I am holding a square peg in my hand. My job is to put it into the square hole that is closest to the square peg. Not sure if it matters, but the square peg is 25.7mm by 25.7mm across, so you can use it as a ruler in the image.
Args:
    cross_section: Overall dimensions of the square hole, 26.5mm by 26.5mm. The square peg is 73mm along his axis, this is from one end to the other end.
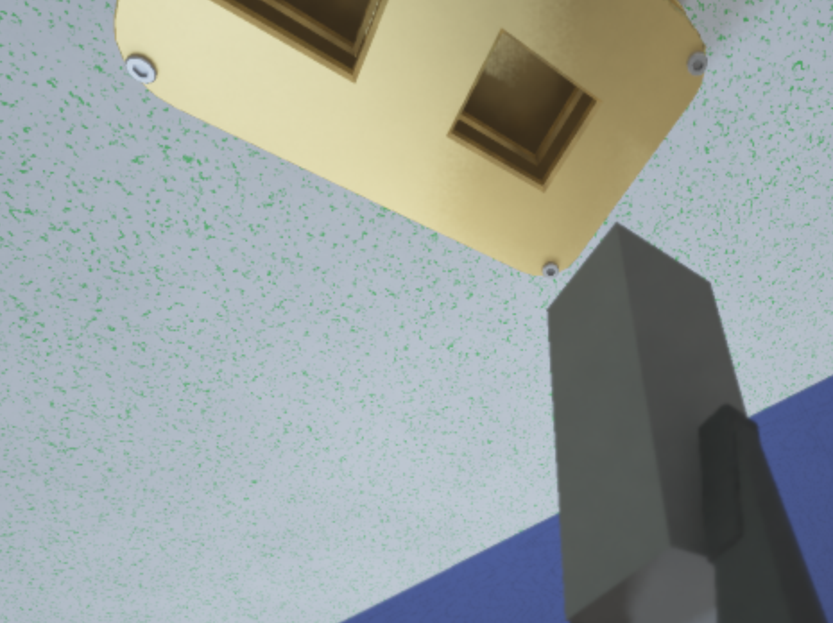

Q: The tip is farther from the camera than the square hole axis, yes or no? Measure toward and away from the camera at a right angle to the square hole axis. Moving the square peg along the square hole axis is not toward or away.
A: Yes
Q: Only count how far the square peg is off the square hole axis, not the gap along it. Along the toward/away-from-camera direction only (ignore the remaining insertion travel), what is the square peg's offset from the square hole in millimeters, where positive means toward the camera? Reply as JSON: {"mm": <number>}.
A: {"mm": -12.6}
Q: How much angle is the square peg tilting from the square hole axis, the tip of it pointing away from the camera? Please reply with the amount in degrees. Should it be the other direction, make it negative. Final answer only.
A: 1
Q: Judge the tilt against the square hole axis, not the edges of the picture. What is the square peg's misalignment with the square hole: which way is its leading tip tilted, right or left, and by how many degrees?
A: Right, 6 degrees
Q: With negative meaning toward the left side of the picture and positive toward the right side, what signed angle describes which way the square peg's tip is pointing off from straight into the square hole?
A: +6°
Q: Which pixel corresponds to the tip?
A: (628, 295)
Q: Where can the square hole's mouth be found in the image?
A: (525, 119)
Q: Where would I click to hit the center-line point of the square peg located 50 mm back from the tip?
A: (659, 480)
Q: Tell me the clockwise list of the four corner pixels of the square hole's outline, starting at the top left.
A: (503, 34), (598, 103), (543, 188), (451, 135)
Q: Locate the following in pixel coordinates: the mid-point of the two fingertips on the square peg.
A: (663, 484)
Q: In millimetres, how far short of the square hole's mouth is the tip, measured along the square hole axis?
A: 58.2 mm
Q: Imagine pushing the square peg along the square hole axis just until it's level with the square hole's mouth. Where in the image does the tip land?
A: (582, 154)
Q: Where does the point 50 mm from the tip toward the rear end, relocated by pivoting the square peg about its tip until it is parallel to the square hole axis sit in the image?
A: (688, 477)
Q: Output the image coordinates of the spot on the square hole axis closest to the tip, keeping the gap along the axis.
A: (561, 263)
